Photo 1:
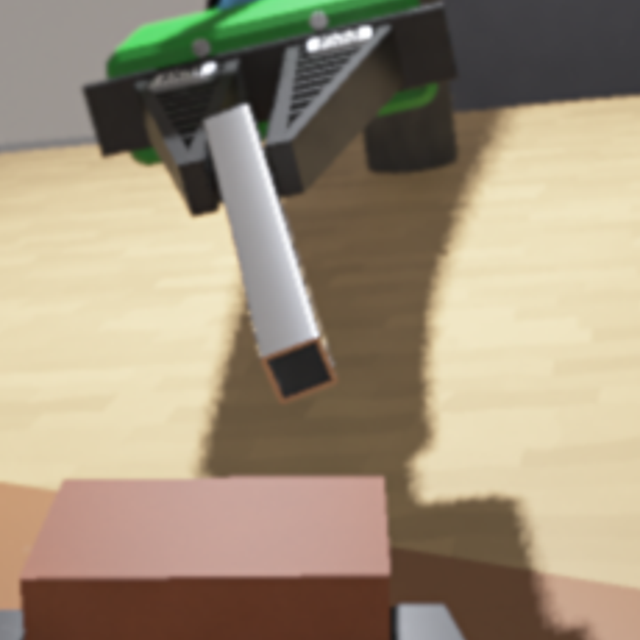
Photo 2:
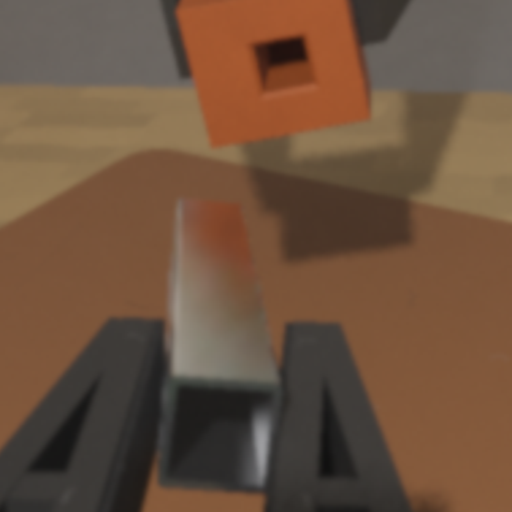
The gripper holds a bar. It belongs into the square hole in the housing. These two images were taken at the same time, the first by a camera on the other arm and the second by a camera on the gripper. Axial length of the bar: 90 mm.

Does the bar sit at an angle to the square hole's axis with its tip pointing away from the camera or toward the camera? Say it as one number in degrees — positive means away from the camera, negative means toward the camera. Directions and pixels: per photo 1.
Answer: 12
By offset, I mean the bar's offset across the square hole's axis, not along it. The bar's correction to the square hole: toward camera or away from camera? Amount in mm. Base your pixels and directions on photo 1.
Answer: Away from camera, 1.3 mm.
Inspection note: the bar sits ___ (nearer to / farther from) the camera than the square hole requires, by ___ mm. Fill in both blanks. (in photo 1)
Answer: Nearer to, 1.3 mm
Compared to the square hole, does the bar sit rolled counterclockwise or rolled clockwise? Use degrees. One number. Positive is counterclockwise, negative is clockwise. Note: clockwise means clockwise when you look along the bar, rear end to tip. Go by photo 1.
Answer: -19
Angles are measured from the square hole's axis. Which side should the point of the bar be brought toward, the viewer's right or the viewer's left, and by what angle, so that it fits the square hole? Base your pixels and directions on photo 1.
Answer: The viewer's left, 12°
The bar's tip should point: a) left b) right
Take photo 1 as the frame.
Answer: a
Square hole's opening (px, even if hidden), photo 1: (212, 608)
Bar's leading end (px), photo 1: (299, 370)
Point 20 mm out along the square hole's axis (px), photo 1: (227, 523)
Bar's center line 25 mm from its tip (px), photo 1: (277, 289)
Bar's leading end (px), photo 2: (206, 233)
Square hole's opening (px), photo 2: (283, 66)
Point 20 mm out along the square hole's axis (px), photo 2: (276, 102)
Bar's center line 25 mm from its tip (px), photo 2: (209, 269)
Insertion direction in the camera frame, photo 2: [-0.02, -0.32, 0.95]
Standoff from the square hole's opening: 71.8 mm
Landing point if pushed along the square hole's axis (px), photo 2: (247, 71)
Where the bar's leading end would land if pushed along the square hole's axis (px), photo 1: (280, 605)
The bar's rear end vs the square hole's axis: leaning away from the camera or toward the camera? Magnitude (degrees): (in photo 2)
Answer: 17° toward
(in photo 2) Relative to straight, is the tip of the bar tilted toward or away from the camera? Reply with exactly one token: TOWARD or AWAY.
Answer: AWAY
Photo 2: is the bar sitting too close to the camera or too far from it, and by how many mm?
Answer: too far from the camera, 2.7 mm
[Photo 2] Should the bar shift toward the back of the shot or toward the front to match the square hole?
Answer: Toward the front
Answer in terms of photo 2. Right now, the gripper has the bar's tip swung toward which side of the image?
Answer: Left
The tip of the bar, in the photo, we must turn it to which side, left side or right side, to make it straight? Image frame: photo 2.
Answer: right
